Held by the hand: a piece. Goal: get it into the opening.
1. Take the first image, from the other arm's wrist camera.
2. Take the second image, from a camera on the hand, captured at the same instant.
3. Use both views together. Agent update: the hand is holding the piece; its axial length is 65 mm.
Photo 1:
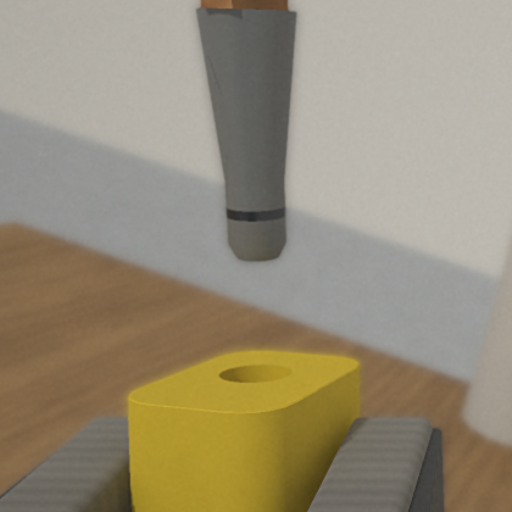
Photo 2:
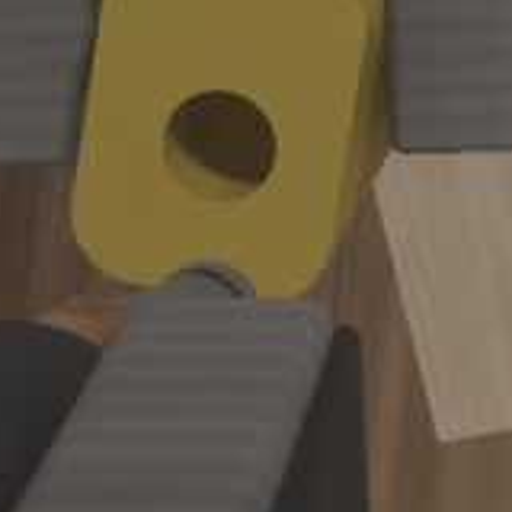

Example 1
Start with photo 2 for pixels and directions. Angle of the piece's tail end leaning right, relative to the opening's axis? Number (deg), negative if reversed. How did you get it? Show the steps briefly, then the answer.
Leading end at [215, 309]
30 mm back along its center line: [79, 423]
If it were straight, that would be at [89, 495]
The difference has a component of 9.4 px left
At about 19.12 px/mm, that's 9.4 / 19.12 = 0.5 mm
Its tail end leans asin(0.5 / 30) = 1° that way, so its leading end points right
Answer: -1
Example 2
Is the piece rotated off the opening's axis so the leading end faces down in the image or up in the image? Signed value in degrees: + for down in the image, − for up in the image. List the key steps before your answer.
Leading end at [215, 309]
30 mm back along its center line: [79, 423]
If it were straight, that would be at [89, 495]
The difference has a component of 69.5 px up in the image
At about 18.59 px/mm, that's 69.5 / 18.59 = 3.7 mm
Its tail end leans asin(3.7 / 30) = 7° that way, so its leading end points down in the image
Answer: 7
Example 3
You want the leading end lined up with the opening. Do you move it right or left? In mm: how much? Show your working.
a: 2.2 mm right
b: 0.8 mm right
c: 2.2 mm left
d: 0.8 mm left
Leading end at [215, 309], opening at [219, 146]
Gap along the axis ≈ 12.2 mm
Pushed straight in, it lands at [253, 252]
Its miss has a component of 31.8 px right
Scale that way ≈ 14.4 px/mm
Offset = 31.8 / 14.4 = 2.2 mm
Answer: c
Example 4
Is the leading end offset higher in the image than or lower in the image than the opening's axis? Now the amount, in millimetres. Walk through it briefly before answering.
Leading end at [215, 309], opening at [219, 146]
Gap along the axis ≈ 12.2 mm
Pushed straight in, it lands at [253, 252]
Its miss has a component of 105.7 px down in the image
Scale that way ≈ 14.15 px/mm
Offset = 105.7 / 14.15 = 7.5 mm
Answer: Lower, 7.5 mm
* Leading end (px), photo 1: [258, 257]
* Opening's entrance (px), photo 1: [255, 373]
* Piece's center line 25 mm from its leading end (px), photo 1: [248, 42]
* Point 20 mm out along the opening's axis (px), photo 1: [252, 195]
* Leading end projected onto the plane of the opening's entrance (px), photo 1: [260, 357]
